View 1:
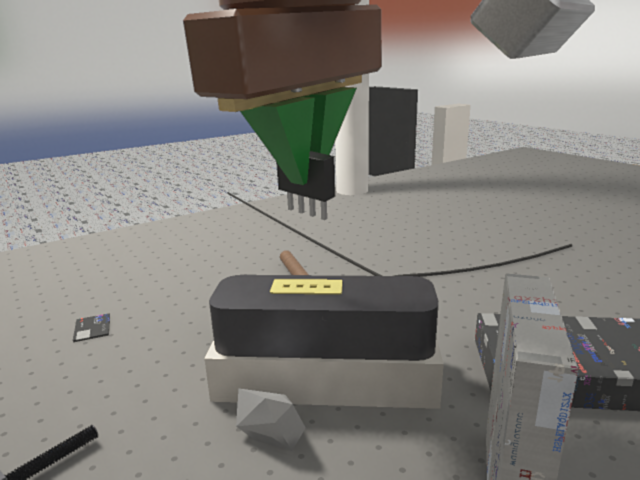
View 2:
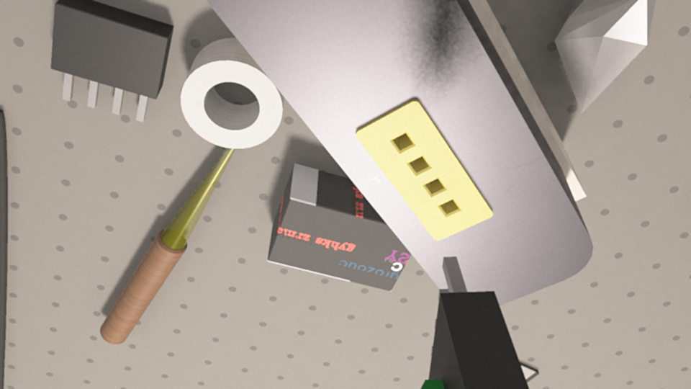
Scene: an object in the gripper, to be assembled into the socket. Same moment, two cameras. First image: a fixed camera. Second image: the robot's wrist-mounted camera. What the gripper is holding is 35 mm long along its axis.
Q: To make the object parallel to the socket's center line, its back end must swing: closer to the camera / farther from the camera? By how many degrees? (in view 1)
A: 5 deg farther

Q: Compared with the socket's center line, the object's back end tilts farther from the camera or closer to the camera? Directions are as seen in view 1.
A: closer

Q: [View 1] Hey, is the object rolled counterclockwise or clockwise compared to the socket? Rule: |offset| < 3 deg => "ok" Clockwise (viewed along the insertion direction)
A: clockwise

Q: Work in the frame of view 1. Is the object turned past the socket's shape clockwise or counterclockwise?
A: clockwise
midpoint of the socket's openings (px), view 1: (306, 285)
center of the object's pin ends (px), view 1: (307, 214)
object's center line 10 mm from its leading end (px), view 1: (306, 197)
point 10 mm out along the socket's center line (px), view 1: (306, 270)
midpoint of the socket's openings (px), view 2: (427, 176)
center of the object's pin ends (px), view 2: (442, 308)
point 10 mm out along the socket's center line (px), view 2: (430, 202)
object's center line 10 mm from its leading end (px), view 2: (453, 348)
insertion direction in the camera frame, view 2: [0.02, -0.63, 0.78]
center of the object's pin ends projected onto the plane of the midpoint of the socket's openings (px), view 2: (424, 171)
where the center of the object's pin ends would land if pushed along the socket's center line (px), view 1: (310, 286)
